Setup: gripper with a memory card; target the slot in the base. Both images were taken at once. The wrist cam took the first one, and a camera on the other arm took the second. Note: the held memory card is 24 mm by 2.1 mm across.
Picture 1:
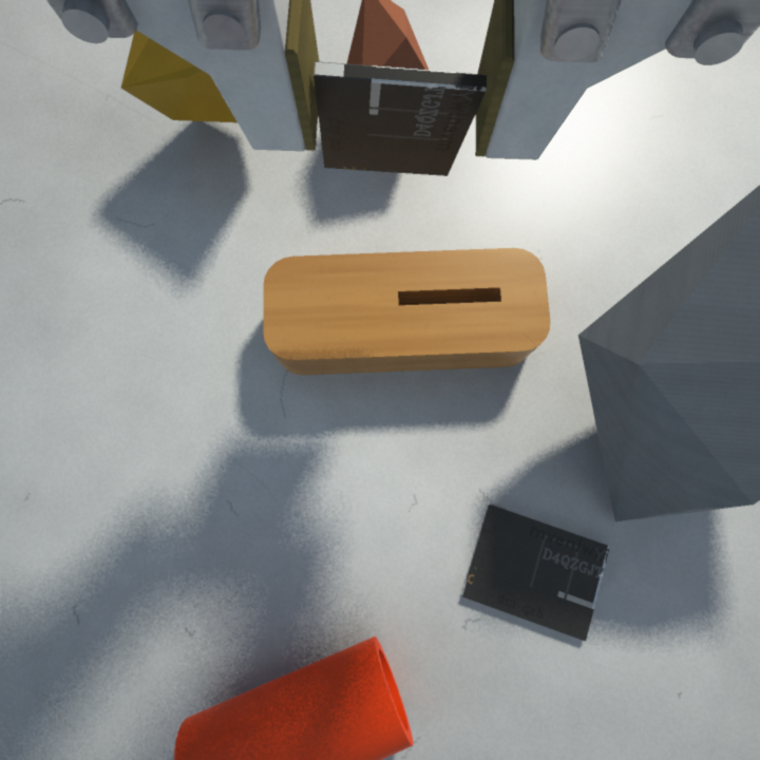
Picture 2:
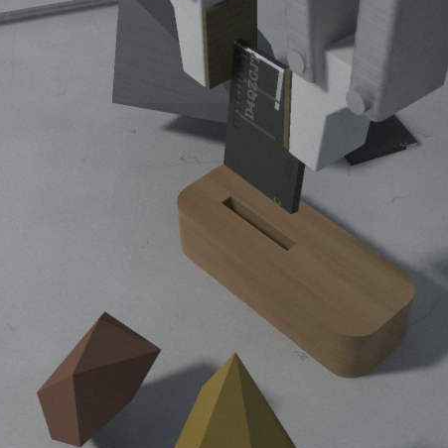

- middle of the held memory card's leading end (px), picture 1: [386, 167]
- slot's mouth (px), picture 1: [449, 296]
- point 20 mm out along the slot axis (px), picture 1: [460, 264]
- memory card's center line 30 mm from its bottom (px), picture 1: [400, 82]
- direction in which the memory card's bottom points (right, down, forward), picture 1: [-0.05, 0.02, 1.00]
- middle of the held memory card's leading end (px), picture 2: [259, 187]
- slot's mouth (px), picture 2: [258, 222]
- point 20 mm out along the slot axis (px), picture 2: [258, 168]
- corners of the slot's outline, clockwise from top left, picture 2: [221, 202], [230, 196], [296, 243], [287, 251]
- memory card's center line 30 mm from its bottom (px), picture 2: [273, 69]
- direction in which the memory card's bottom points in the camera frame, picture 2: [-0.08, 0.80, 0.60]
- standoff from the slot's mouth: 33.9 mm
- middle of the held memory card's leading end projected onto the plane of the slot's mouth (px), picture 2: [259, 282]
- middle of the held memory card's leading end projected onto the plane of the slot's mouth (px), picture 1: [385, 243]

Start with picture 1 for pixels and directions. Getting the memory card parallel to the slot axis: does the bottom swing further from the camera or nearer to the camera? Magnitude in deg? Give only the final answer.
nearer, 10°

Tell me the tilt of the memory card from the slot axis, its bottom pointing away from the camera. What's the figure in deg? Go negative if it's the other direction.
10

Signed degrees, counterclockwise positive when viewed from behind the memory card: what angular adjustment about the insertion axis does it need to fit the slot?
+5

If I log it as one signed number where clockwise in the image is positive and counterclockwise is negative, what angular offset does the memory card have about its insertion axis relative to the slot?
5°

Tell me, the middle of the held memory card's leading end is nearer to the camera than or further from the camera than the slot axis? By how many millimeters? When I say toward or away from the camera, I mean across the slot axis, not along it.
further, 11.4 mm

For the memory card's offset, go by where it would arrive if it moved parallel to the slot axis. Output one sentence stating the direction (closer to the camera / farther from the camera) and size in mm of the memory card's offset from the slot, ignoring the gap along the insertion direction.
The memory card is 11.4 mm farther from the camera.

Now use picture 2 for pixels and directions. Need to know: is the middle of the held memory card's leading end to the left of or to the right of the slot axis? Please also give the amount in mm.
right, 0.3 mm

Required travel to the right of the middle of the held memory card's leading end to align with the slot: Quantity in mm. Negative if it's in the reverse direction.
-0.3
